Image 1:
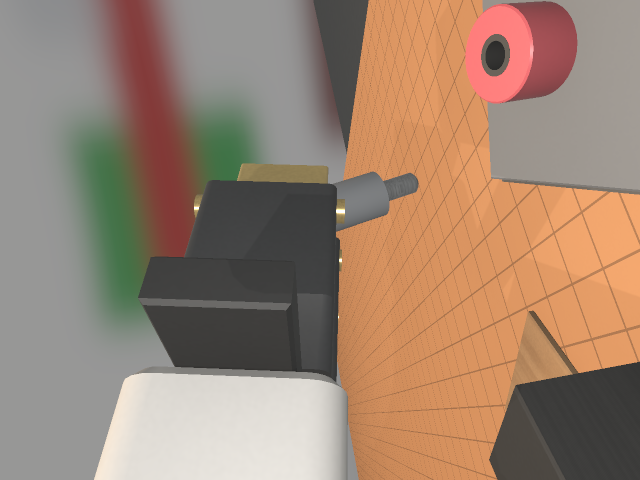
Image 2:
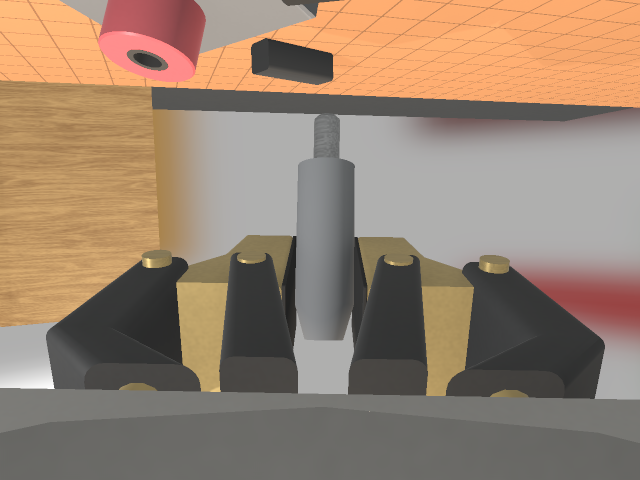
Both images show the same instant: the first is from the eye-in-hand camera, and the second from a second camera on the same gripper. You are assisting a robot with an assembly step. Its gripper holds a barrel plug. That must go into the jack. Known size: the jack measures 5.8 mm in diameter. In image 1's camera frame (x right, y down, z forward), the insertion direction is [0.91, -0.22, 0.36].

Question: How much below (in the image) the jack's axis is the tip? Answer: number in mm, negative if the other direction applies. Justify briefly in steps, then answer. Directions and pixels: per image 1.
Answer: Tip at (414, 181), jack at (495, 55)
Gap along the axis ≈ 4.2 mm
Pushed straight in, it lands at (428, 179)
Its miss has a component of 108.9 px down in the image
Scale that way ≈ 4.26 px/mm
Offset = 108.9 / 4.26 = 25.6 mm
So: 25.6
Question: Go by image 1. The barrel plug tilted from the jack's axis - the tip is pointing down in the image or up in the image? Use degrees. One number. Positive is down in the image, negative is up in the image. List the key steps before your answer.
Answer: Tip at (414, 181)
10 mm back along its center line: (381, 192)
If it were straight, that would be at (382, 188)
The difference has a component of 4.1 px down in the image
At about 3.82 px/mm, that's 4.1 / 3.82 = 1.1 mm
Its back end leans asin(1.1 / 10) = 6° that way, so its tip points up in the image
So: -6
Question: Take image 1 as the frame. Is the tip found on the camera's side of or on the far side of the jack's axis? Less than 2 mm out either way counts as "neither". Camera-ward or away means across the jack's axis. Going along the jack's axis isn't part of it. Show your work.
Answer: Image 1: tip at (414, 181), jack at (495, 55)
Image 2: tip at (327, 116), jack at (147, 60)
Let g be the gap along the axis, d the offset away from image 1's camera, and s the offset downward in image 1
s ≈ 25.5 mm
In image 1 it looks 20.0 mm out along the axis: 0.74 g + 0.67 d - 0.1 s = 20.0
In image 2 it looks 37.0 mm across the axis (right is positive): 0.91 d + 0.41 s = 37.0
Solving: g = 4.1 mm, d = 29.2 mm
So: far side
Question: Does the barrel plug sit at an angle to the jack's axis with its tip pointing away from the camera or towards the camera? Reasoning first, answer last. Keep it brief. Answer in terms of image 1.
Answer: If it were straight, the barrel plug would be seen about 57° from end-on
It's seen about 63° from end-on
Its back end leans 63 - 57 = 6° away from the camera, so its tip points towards the camera
So: towards
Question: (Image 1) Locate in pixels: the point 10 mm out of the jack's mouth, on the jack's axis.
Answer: (456, 59)
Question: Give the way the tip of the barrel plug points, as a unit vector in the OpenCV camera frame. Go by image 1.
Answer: [0.92, -0.31, 0.25]
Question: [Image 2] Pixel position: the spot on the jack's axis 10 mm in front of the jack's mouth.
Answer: (137, 105)
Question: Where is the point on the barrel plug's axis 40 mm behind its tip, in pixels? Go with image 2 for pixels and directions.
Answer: (324, 305)
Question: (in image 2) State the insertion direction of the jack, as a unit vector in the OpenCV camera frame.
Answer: [0.16, -0.98, 0.15]
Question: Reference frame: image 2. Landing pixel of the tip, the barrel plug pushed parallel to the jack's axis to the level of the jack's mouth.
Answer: (330, 98)
